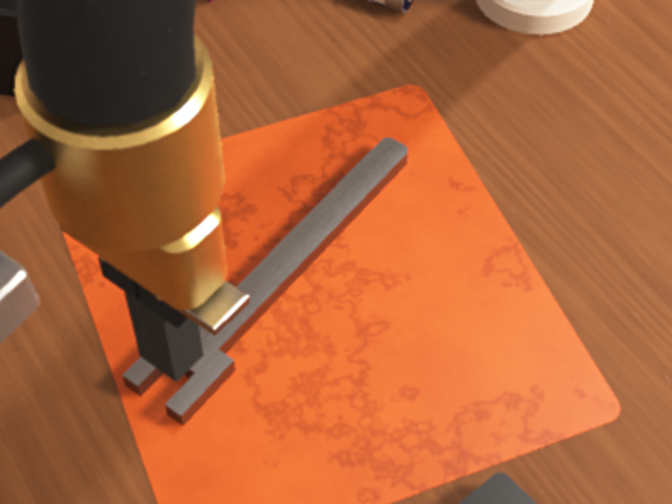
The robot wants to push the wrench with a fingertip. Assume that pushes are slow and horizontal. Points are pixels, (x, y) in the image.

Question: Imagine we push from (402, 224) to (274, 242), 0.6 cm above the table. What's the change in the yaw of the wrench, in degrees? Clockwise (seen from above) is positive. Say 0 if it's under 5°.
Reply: -20
